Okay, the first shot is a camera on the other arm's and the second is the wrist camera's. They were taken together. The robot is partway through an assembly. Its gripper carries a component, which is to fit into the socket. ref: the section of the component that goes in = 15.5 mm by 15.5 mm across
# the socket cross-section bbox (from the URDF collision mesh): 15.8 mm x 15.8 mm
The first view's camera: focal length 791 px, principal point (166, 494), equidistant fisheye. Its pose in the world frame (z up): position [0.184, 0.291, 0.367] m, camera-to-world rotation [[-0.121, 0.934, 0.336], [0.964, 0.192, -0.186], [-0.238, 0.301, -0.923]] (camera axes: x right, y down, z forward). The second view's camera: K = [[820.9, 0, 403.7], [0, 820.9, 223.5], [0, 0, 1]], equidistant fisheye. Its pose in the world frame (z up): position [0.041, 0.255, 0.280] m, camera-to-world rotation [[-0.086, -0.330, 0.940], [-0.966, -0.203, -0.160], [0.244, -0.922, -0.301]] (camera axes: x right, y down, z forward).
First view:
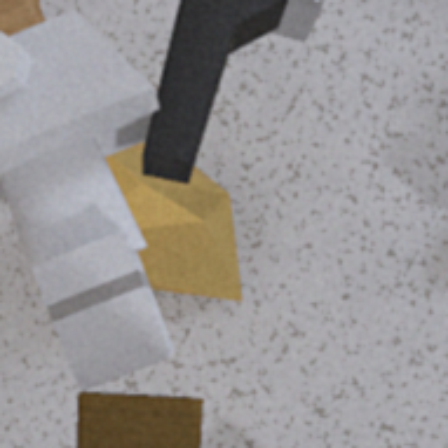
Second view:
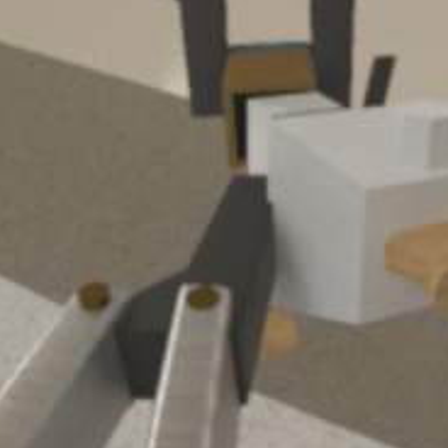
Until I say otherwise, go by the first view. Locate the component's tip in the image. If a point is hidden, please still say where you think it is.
(130, 371)
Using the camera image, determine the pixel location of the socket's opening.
(141, 394)
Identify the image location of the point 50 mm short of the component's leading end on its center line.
(25, 102)
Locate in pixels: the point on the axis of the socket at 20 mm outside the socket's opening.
(147, 277)
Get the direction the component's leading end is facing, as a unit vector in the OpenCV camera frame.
[0.36, 0.91, 0.21]
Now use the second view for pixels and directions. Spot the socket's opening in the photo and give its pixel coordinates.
(271, 125)
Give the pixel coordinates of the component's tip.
(280, 130)
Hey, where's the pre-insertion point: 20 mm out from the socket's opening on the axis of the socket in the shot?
(271, 168)
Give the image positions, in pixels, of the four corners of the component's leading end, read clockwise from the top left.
(248, 100), (313, 93), (311, 159), (248, 168)
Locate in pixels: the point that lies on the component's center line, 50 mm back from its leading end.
(411, 222)
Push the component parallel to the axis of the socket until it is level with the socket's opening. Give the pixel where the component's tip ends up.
(280, 123)
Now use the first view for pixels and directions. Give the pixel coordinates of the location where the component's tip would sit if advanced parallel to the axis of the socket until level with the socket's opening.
(129, 394)
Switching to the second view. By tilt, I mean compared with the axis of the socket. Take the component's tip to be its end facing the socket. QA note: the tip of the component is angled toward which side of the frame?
Left
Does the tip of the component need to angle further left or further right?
Further right
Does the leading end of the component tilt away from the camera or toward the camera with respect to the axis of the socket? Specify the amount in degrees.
Away, 5 degrees
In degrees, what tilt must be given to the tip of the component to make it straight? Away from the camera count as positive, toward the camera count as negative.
-5°
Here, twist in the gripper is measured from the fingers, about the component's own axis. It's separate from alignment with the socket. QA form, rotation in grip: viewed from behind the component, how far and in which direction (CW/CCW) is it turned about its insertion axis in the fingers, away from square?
3° CW
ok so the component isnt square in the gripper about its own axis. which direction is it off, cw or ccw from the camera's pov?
cw
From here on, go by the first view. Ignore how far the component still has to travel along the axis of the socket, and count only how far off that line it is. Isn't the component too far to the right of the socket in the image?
No
